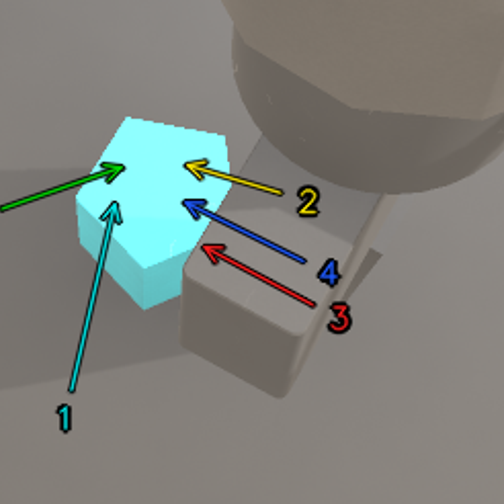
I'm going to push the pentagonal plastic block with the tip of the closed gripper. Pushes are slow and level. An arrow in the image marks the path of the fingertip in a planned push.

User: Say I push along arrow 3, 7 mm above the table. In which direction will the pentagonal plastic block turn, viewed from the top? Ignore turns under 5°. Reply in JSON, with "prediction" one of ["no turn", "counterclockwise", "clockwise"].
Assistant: {"prediction": "no turn"}
